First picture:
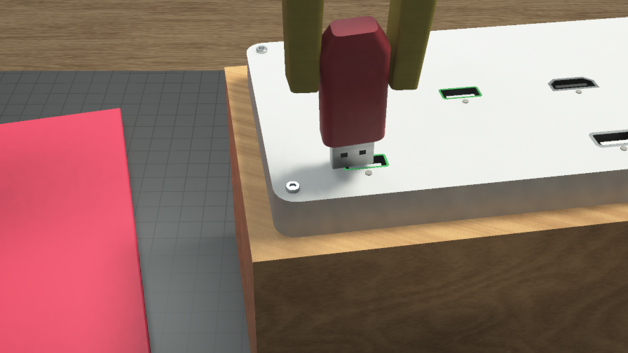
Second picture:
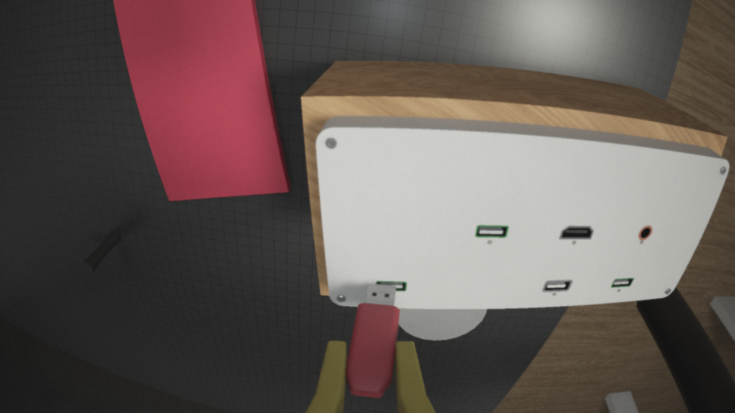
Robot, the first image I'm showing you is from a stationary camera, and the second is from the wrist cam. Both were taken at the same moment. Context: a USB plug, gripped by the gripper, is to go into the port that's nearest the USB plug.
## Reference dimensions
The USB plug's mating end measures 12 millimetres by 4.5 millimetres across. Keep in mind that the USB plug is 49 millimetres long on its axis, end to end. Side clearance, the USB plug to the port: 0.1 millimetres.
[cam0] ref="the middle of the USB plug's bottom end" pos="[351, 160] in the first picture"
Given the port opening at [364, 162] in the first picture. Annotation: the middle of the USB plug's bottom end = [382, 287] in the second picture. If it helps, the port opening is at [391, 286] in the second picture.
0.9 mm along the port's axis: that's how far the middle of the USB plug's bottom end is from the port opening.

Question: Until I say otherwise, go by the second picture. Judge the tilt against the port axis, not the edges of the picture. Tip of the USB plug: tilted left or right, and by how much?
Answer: Right by 4°
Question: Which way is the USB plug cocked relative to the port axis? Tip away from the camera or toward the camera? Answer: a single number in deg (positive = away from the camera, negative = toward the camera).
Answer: -9
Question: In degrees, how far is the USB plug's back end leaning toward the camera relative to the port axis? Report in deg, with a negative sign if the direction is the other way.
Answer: -9
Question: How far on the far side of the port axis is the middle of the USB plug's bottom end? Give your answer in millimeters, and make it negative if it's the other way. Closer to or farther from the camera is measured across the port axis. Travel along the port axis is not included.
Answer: 0
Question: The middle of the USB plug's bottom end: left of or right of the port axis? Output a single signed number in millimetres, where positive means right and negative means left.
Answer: -4
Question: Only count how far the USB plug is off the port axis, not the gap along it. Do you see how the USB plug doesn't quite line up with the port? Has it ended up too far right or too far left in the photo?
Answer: It's ended up too far left.
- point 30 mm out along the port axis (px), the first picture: [372, 74]
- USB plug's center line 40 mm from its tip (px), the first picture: [353, 55]
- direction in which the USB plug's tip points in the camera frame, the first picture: [0.03, 0.64, 0.77]
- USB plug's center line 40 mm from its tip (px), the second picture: [369, 371]
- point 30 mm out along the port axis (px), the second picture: [389, 340]
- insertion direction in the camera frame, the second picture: [0.07, -0.52, 0.85]
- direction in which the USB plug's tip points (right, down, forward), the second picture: [0.14, -0.65, 0.75]
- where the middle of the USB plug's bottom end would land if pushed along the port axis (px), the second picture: [382, 286]
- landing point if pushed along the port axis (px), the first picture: [351, 163]
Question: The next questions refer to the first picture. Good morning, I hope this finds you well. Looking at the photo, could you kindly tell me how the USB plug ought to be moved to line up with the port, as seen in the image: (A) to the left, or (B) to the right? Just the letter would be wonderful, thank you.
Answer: B
